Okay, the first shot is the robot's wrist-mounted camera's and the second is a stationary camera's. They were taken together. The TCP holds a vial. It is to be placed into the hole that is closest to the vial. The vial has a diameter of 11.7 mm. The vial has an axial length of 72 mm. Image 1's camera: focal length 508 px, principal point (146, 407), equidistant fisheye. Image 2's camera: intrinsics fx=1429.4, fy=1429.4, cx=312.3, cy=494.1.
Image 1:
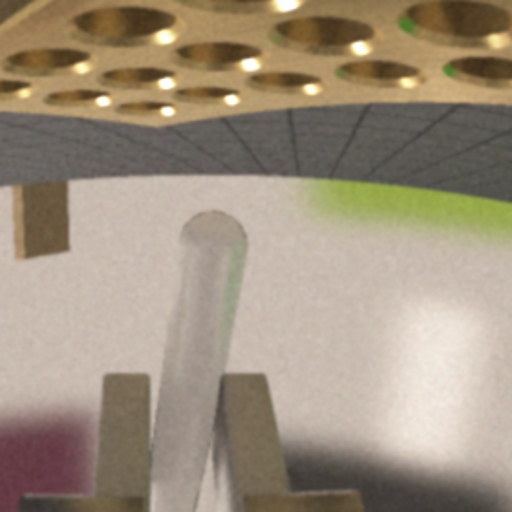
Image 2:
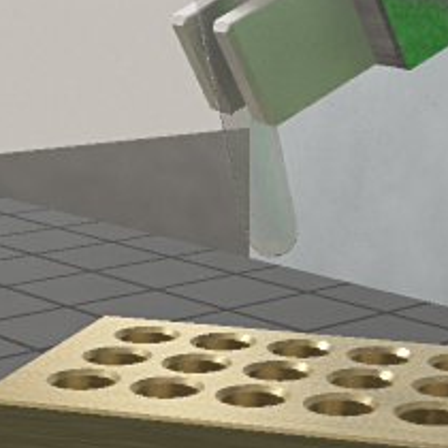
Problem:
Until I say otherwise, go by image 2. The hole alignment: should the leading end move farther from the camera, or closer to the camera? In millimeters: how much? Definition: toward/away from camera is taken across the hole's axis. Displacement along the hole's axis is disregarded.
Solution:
0.2 mm closer
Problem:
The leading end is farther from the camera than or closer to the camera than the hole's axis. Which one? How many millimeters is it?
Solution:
0.2 mm farther
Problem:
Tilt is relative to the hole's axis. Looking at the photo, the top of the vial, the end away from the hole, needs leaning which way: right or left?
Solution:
right
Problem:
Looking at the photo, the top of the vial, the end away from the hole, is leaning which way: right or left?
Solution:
left
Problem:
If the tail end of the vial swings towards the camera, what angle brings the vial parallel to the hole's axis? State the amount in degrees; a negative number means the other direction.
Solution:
+1
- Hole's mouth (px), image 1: (219, 58)
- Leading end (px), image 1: (218, 212)
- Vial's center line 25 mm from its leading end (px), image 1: (197, 347)
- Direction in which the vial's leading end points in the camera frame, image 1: [0.10, -0.84, -0.53]
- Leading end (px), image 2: (277, 255)
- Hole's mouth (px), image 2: (278, 370)
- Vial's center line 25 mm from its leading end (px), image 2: (253, 144)
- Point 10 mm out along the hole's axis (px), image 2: (278, 328)
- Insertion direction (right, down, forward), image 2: [-0.02, 0.93, 0.37]
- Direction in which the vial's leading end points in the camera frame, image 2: [0.20, 0.91, 0.35]
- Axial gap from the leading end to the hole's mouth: 26.8 mm
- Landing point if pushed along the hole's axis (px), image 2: (276, 370)
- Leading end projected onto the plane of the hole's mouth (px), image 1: (217, 58)
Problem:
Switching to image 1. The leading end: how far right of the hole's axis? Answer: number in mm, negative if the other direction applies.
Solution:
-0.4
